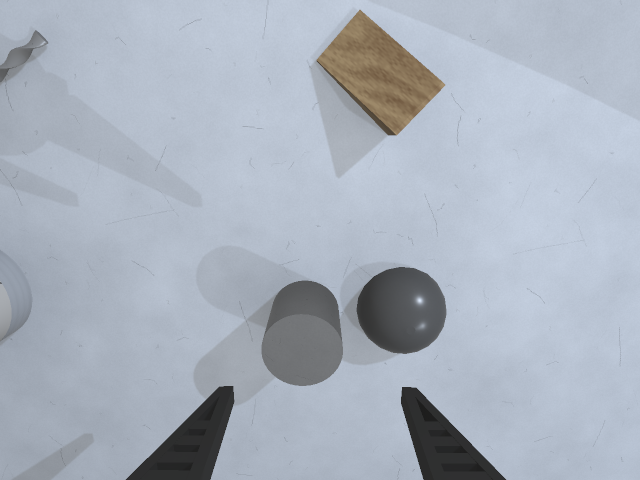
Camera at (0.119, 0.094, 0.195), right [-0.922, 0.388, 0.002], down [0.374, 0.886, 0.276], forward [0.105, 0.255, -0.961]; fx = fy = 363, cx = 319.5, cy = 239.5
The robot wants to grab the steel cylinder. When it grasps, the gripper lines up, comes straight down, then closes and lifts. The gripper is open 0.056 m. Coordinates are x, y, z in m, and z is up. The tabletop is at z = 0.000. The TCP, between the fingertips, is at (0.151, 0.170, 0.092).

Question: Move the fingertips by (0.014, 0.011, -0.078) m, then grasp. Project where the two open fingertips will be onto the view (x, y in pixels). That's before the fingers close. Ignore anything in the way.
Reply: (252, 321) and (354, 322)

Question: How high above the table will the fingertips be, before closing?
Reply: 0.014 m

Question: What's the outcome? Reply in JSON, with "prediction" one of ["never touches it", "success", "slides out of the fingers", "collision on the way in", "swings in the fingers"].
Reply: {"prediction": "success"}

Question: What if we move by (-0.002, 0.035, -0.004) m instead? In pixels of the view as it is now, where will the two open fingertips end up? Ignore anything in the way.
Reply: (284, 457) and (436, 457)

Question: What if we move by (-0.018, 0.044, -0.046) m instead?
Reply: (330, 388) and (446, 388)

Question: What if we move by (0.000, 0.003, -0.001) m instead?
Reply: (238, 399) and (403, 400)

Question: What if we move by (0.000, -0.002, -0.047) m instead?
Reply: (255, 320) and (377, 321)
